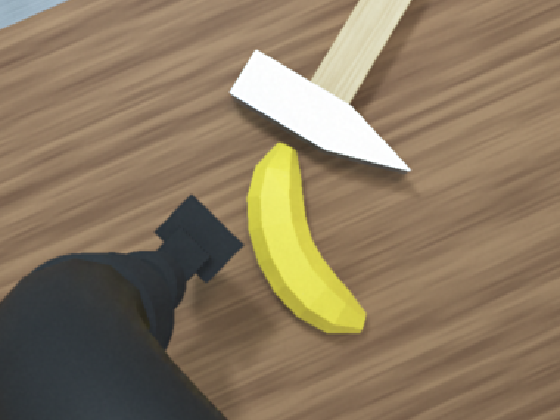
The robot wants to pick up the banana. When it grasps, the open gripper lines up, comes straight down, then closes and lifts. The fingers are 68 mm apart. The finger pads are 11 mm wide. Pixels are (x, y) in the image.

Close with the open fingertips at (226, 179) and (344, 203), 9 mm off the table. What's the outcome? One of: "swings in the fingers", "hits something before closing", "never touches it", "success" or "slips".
success
